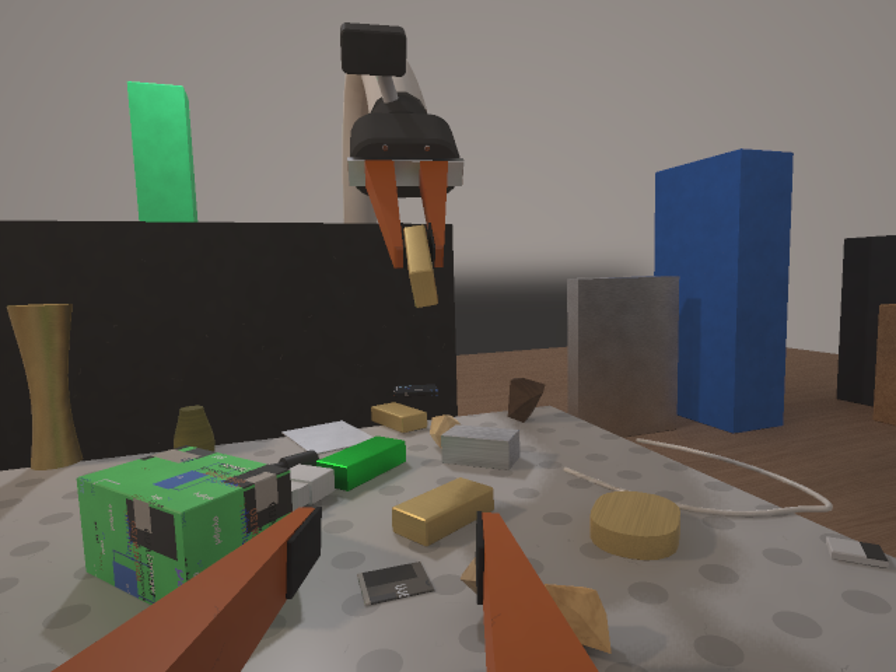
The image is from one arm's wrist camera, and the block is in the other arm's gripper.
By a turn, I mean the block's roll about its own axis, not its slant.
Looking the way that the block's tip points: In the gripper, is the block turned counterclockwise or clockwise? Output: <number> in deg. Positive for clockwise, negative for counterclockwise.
+10
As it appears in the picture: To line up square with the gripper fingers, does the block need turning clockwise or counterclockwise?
Clockwise
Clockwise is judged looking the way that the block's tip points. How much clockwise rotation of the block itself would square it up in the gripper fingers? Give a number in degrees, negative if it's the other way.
-10
